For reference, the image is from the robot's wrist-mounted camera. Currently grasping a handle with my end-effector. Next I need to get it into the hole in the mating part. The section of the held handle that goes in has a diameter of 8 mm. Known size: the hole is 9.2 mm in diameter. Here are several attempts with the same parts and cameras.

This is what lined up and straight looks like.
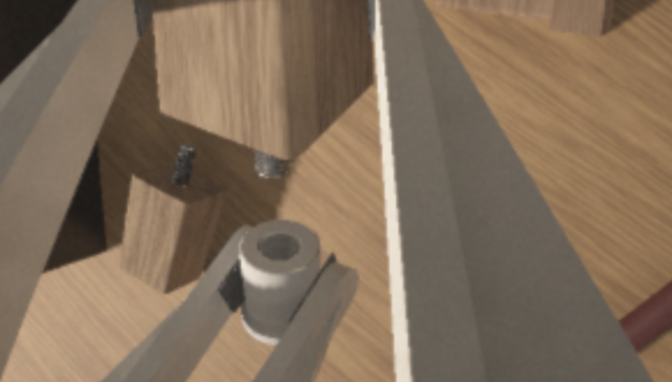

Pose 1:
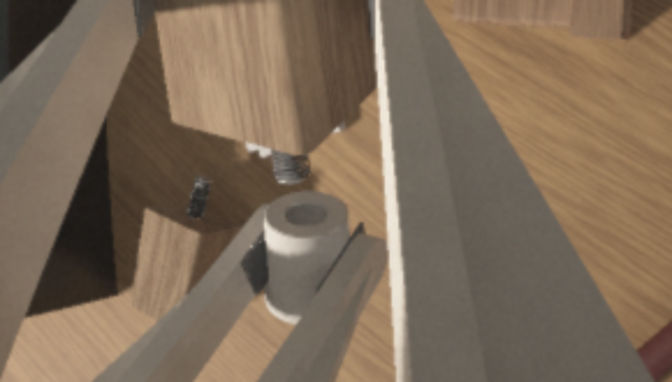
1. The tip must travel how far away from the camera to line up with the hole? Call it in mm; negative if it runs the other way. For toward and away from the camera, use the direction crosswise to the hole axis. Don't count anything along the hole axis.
3.0
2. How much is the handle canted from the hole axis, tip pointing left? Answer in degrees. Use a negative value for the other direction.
-5

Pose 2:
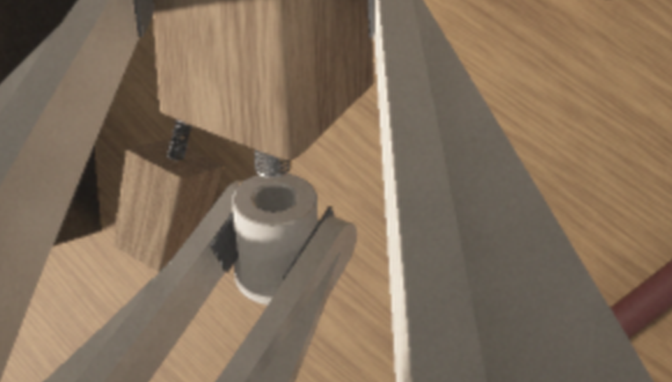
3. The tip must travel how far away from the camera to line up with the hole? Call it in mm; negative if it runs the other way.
0.2
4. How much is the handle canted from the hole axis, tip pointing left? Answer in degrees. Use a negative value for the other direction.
0

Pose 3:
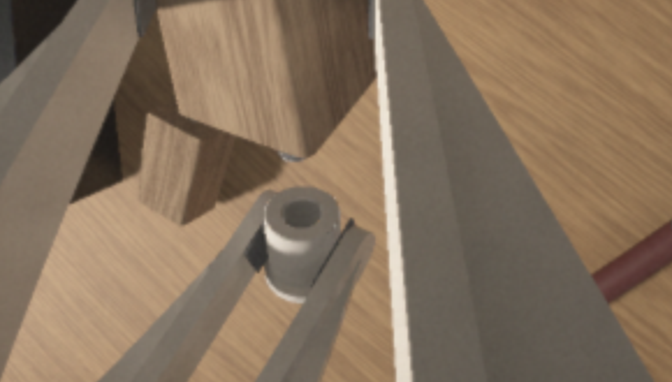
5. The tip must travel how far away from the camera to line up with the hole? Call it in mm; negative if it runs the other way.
4.2
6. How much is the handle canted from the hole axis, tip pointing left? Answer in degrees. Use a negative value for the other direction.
-6

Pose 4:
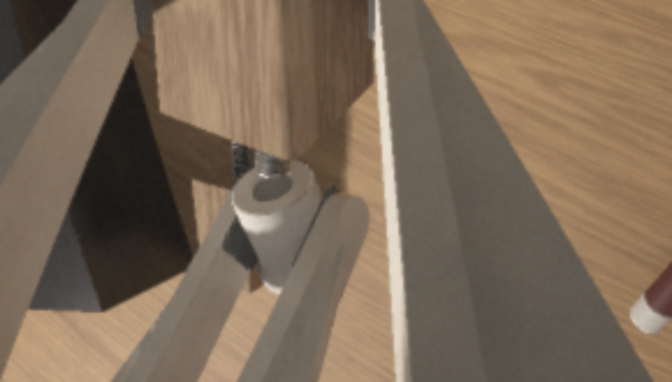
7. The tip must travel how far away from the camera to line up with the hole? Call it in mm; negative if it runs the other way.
-0.7
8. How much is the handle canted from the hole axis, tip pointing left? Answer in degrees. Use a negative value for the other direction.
15

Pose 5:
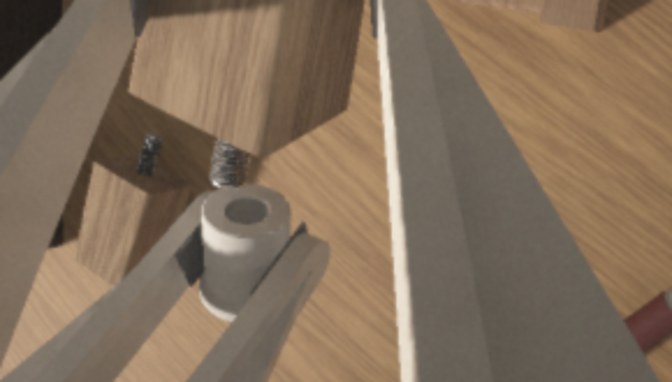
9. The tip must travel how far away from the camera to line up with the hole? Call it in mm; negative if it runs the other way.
-1.0
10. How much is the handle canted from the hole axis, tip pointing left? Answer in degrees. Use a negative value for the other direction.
9

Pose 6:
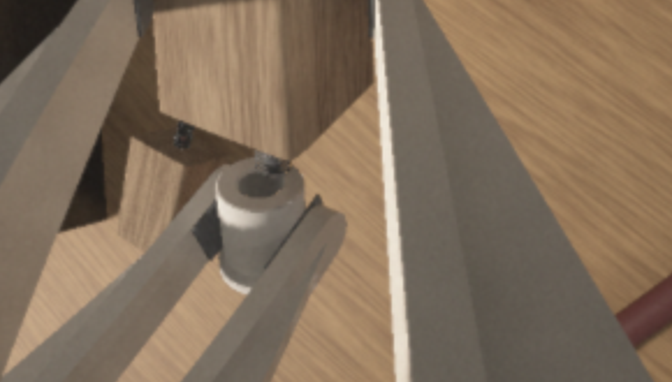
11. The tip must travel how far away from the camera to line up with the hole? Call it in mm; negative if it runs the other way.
-4.3
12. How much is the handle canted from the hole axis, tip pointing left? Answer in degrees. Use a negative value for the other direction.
0

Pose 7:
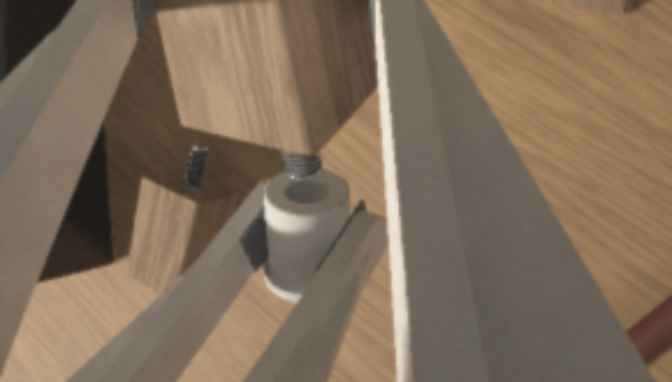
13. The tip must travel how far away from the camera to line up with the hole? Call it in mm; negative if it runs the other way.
1.8
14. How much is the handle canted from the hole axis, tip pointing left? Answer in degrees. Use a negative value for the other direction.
-8
